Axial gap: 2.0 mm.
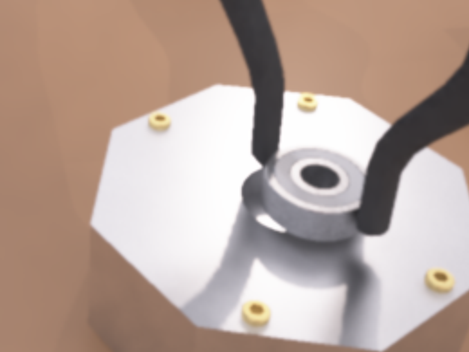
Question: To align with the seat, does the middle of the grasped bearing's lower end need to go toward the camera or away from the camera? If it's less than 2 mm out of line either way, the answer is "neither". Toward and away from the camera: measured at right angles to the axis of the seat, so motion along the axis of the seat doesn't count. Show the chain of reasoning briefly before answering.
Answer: Lower end at (313, 204), seat at (292, 196)
Gap along the axis ≈ 2.0 mm
Pushed straight in, it lands at (311, 210)
Its miss has a component of 9.2 px toward the camera
Scale that way ≈ 2.86 px/mm
Offset = 9.2 / 2.86 = 3.2 mm
Answer: away

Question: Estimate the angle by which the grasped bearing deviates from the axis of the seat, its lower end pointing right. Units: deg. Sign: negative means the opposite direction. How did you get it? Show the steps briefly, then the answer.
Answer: Lower end at (313, 204)
10 mm back along its center line: (321, 169)
If it were straight, that would be at (320, 169)
The difference has a component of 0.7 px right
At about 4.8 px/mm, that's 0.7 / 4.8 = 0.1 mm
Its tail end leans asin(0.1 / 10) = 1° that way, so its lower end points left
Answer: -1

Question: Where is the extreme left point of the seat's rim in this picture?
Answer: (240, 185)

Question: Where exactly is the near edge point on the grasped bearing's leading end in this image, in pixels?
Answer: (306, 238)

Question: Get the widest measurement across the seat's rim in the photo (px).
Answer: 107

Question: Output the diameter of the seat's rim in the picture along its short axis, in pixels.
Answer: 66
